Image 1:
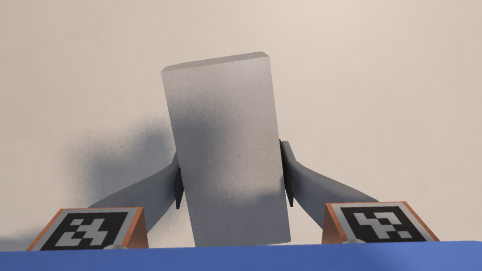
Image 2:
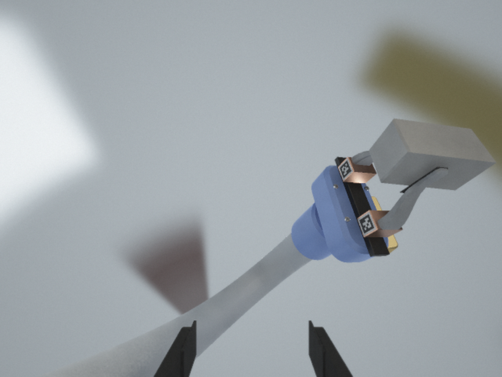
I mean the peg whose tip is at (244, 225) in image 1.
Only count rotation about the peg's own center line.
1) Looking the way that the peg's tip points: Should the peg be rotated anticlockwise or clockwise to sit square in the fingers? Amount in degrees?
3° anticlockwise
